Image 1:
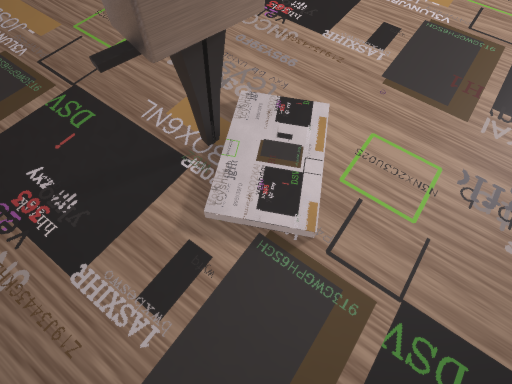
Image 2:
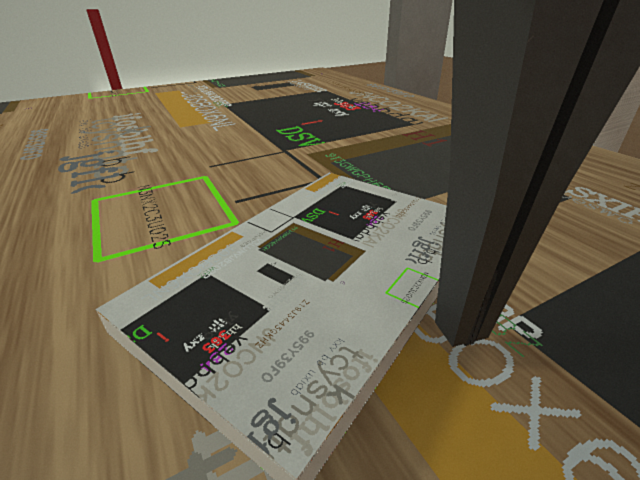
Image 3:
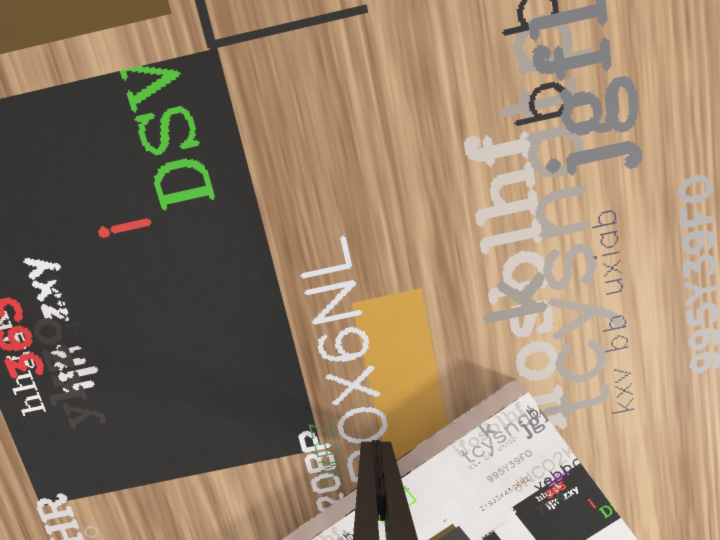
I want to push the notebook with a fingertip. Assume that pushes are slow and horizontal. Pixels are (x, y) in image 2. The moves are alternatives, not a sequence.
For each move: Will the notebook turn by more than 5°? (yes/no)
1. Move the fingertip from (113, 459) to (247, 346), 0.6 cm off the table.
no
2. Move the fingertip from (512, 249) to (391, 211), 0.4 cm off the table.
yes
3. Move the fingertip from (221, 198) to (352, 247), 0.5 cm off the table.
yes
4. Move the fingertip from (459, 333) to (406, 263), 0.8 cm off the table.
yes
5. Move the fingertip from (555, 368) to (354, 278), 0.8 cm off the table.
no
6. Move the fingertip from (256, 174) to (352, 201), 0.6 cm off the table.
yes
